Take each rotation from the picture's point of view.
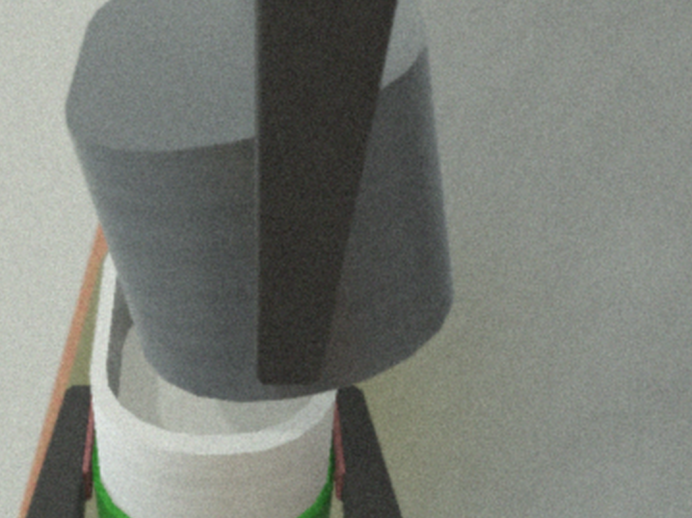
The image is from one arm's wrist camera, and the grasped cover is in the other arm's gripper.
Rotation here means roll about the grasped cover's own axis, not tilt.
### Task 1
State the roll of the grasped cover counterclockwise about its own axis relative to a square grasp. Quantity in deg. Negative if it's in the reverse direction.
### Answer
2.3
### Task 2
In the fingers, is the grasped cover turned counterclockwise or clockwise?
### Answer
Counterclockwise
